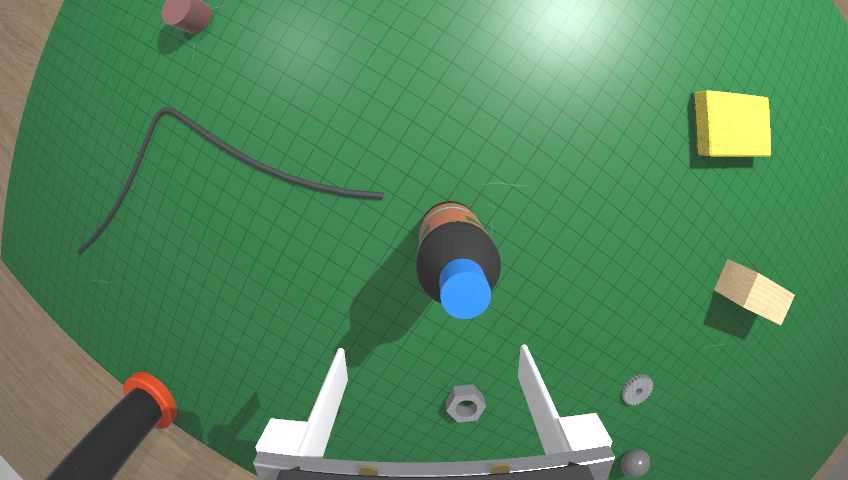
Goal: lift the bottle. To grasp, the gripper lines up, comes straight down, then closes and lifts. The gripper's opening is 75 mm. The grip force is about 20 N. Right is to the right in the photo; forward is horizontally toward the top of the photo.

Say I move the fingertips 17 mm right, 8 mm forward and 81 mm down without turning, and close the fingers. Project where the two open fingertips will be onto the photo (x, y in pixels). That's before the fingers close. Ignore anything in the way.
(397, 284) and (518, 281)

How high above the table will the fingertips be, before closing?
145 mm

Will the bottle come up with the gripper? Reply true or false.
true

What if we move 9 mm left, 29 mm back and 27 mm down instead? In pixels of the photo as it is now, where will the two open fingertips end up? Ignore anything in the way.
(344, 382) and (486, 381)

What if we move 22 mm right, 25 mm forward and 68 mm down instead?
(403, 265) and (533, 262)

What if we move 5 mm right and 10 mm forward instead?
(356, 344) and (533, 340)

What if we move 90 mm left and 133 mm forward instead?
(147, 71) and (297, 40)
